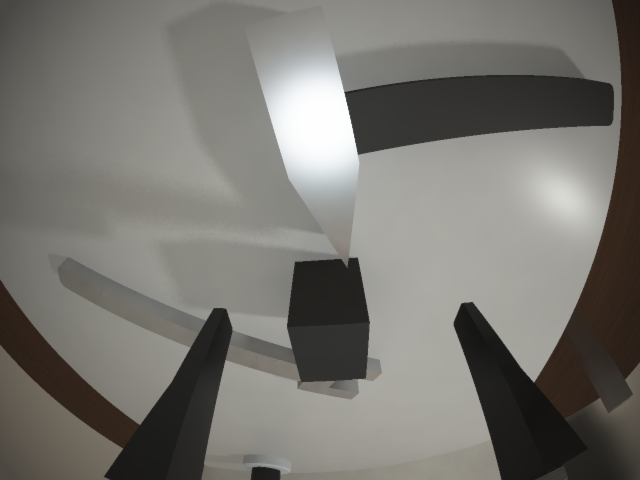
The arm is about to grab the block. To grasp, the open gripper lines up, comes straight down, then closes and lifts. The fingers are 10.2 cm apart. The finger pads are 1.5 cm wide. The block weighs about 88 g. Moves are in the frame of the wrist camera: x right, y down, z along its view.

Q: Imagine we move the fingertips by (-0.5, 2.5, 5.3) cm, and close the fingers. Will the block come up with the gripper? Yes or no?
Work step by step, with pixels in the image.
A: Open fingertips: (250, 333) and (410, 331)
Their height above the table: 2.3 cm
Way in: clear.
The fingers overlap it by 2.8 cm from their tips.
Width at the pads: 3.8 cm
Once gripped, the pads press on it head-on.
Weight: about 88 g
Center of mass: (330, 320), 1.6 cm horizontally from the middle of where it's gripped
The pads can hold that.
Answer: Yes
